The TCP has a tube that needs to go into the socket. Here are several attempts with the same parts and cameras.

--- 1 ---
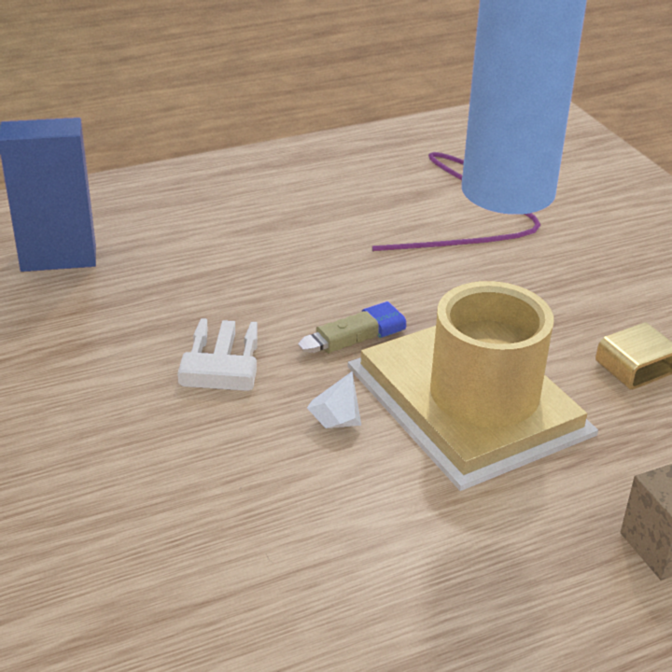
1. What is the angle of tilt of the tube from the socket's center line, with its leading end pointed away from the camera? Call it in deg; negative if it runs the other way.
1
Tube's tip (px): (508, 189)
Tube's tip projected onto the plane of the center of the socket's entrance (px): (493, 303)
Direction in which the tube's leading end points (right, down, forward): [-0.02, 0.79, 0.61]
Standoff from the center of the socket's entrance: 57.2 mm

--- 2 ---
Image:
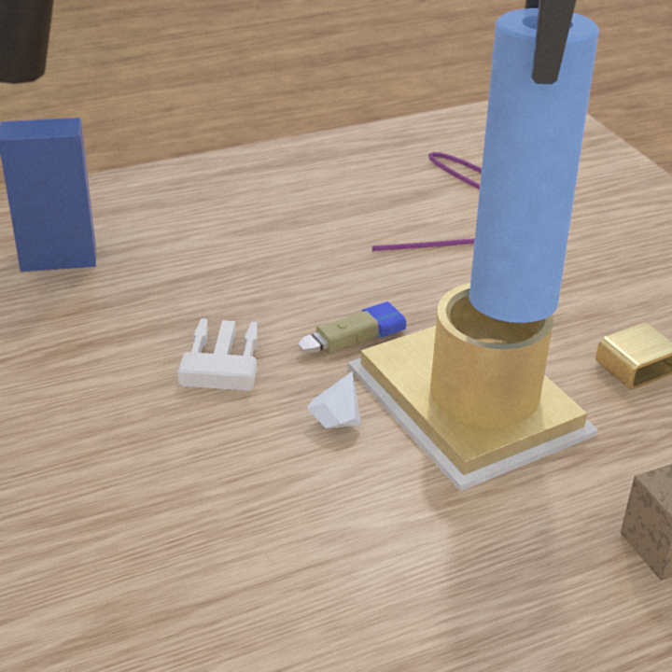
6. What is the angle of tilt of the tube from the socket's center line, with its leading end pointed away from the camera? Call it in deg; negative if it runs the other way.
-4
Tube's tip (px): (513, 298)
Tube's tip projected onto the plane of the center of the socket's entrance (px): (512, 309)
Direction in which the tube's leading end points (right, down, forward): [-0.02, 0.84, 0.54]
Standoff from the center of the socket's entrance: 5.4 mm

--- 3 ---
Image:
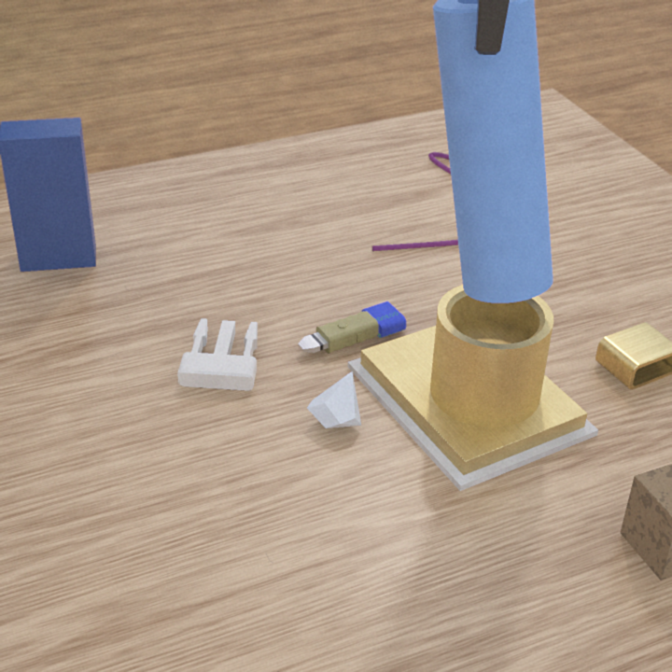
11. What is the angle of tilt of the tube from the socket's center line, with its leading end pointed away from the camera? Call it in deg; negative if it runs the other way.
-8
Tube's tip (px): (507, 282)
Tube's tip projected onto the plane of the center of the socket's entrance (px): (504, 307)
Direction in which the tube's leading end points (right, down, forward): [0.15, 0.88, 0.45]
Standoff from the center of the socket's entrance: 12.9 mm

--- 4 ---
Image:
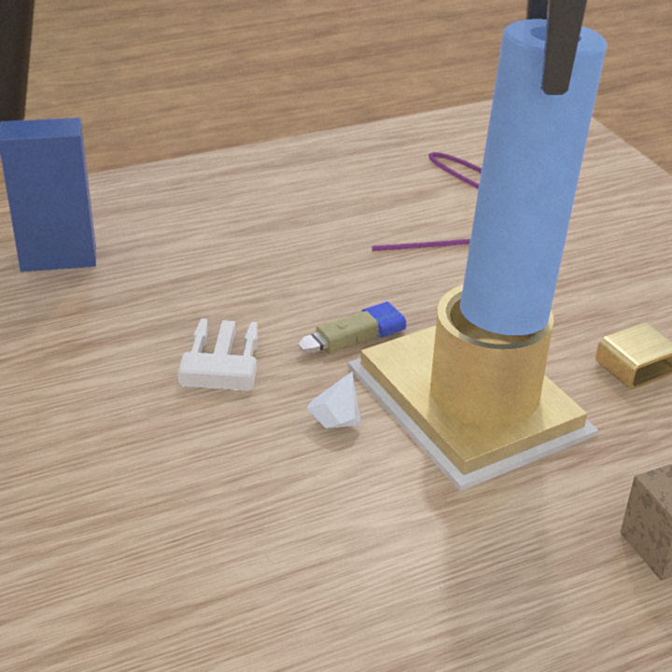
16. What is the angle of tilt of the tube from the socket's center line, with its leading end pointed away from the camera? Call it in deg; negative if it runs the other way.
-5
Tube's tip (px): (504, 310)
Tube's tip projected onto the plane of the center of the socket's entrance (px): (503, 317)
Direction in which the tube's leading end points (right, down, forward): [-0.08, 0.84, 0.54]
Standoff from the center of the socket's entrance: 3.8 mm

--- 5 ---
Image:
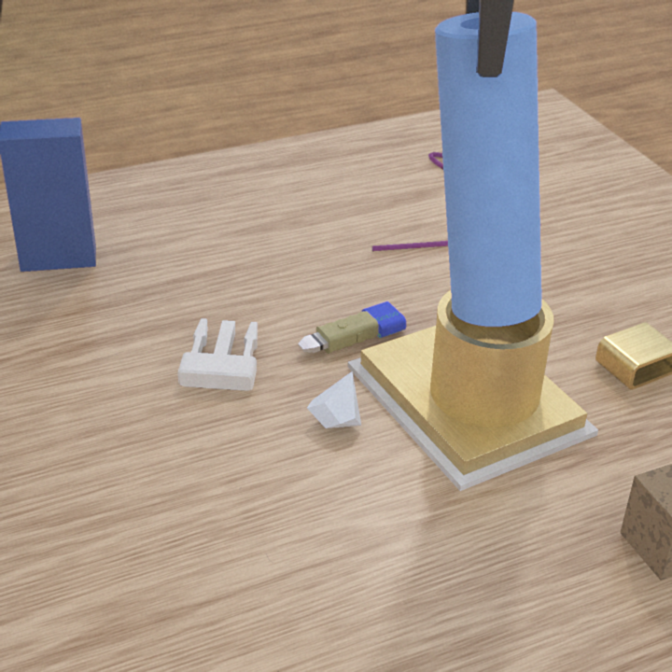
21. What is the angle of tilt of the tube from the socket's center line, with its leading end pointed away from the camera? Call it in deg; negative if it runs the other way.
-8
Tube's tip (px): (496, 305)
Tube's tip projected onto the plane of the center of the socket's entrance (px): (495, 313)
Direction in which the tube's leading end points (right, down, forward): [0.10, 0.88, 0.47]
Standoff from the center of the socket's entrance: 4.6 mm

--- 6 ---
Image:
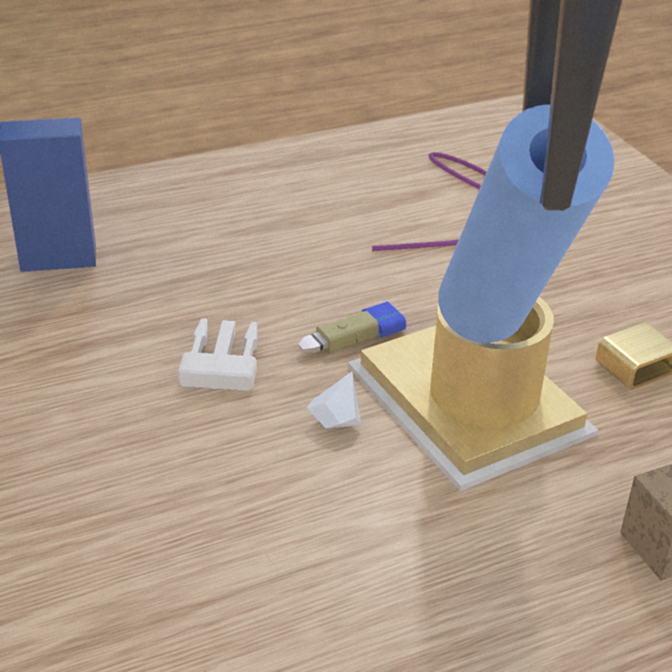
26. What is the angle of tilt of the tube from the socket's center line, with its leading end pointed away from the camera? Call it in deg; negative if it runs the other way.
30
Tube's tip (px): (482, 300)
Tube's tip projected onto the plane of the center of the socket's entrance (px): (480, 320)
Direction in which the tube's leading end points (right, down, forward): [-0.09, 0.37, 0.92]
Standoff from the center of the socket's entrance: 10.0 mm

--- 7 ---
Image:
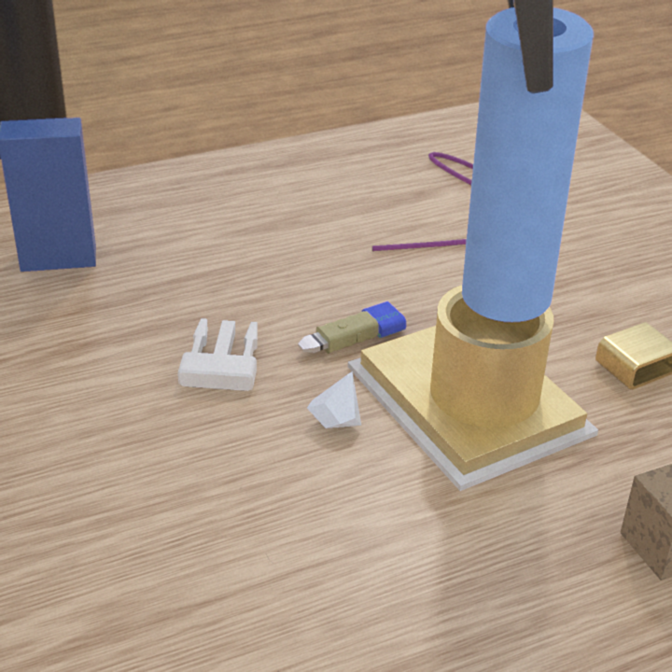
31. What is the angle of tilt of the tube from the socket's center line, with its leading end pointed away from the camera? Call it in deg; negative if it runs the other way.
3
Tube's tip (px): (506, 293)
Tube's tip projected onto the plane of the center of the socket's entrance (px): (503, 314)
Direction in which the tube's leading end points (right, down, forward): [0.00, 0.77, 0.64]
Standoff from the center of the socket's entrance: 10.9 mm

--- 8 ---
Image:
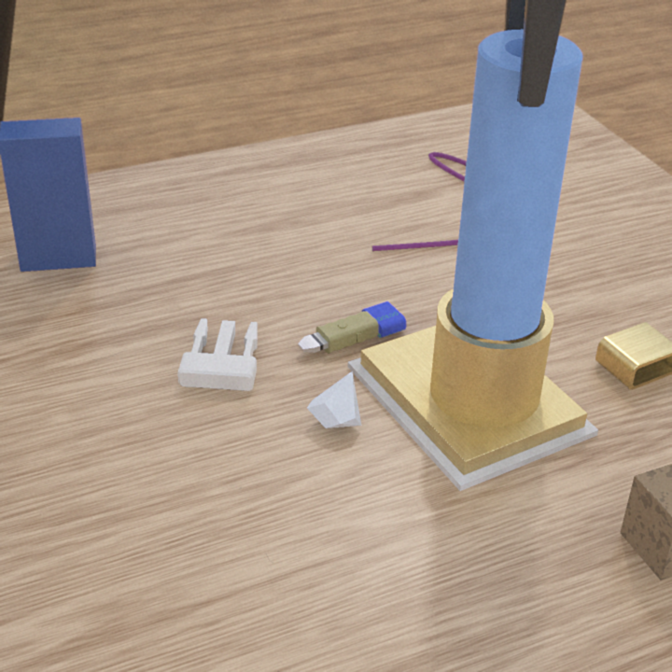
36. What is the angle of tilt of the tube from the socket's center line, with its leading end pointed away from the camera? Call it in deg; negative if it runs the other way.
0
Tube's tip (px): (495, 313)
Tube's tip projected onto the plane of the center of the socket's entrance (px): (495, 313)
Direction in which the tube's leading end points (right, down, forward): [-0.02, 0.80, 0.60]
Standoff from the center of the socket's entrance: 0.2 mm
